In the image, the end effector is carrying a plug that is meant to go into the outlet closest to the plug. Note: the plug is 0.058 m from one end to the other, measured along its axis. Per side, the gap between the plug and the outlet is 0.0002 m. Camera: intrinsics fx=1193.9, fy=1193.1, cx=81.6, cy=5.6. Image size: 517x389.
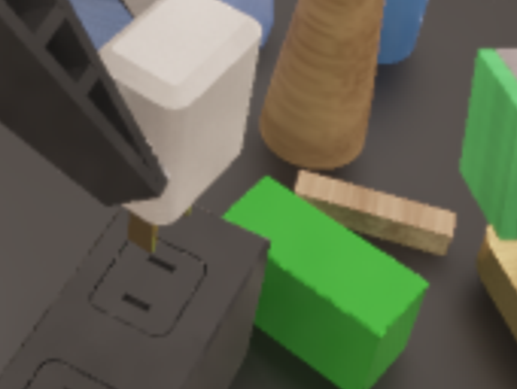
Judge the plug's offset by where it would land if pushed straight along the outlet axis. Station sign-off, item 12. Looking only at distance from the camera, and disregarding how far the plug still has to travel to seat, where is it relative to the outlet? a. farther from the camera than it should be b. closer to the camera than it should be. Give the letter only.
b
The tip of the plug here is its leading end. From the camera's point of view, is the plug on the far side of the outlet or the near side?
The near side
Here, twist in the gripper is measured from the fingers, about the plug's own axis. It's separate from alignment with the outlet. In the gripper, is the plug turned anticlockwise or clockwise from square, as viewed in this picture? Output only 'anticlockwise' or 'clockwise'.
clockwise
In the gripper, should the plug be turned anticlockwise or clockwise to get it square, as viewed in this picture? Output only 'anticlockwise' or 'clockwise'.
anticlockwise
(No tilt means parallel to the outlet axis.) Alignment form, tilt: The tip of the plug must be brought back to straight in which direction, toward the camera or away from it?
The tip must be brought back 2° toward the camera.
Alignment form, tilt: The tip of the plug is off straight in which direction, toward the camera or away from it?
The tip is off straight by 2° away from the camera.
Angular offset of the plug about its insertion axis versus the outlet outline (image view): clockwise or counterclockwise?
clockwise
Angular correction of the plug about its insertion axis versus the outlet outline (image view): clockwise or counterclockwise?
counterclockwise
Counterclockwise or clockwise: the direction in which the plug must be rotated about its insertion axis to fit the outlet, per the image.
counterclockwise
